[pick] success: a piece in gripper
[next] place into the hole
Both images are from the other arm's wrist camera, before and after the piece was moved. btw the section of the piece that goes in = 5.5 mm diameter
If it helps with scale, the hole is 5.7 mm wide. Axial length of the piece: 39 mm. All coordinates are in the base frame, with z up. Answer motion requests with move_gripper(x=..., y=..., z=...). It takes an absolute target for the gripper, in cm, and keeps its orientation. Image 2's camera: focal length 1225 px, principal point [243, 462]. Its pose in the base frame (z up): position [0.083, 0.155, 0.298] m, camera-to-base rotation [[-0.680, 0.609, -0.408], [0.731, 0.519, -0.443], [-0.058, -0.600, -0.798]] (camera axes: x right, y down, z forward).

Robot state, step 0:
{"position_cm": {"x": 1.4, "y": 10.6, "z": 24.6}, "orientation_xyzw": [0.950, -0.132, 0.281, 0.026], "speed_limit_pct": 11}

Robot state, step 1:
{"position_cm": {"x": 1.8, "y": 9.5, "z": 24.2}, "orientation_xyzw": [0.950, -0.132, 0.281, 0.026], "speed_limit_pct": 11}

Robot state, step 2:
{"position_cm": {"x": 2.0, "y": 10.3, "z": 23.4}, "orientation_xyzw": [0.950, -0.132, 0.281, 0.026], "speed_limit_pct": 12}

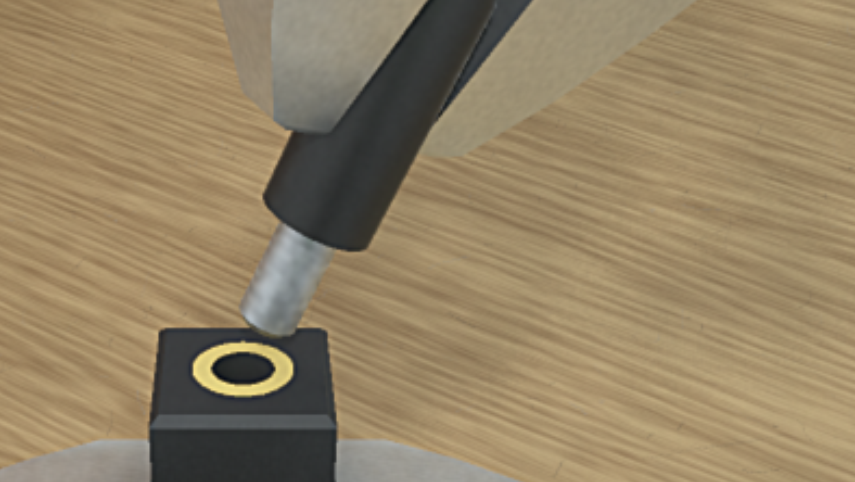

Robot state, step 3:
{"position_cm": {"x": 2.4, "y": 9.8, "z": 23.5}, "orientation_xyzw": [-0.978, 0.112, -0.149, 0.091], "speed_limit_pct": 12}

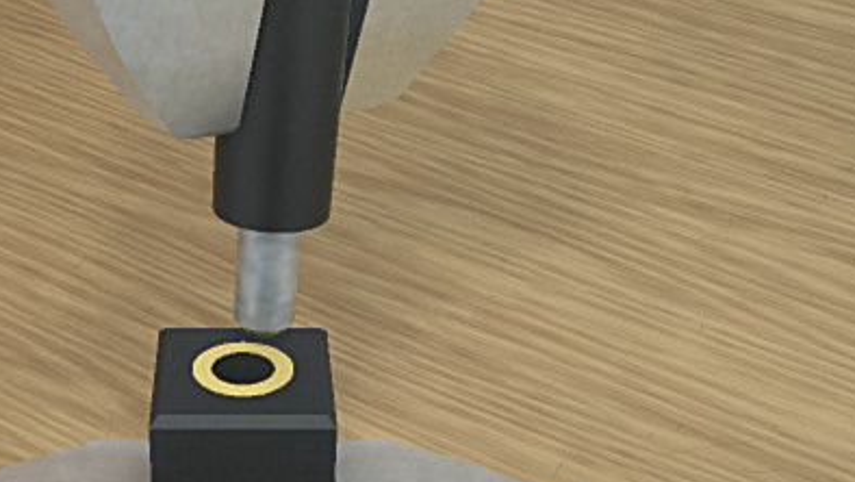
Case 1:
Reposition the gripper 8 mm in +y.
move_gripper(x=2.4, y=10.6, z=23.5)

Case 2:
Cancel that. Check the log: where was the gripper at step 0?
{"x": 1.4, "y": 10.6, "z": 24.6}

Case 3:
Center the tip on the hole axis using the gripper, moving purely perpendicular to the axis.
move_gripper(x=2.7, y=9.9, z=23.6)

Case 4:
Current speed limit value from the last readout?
12%
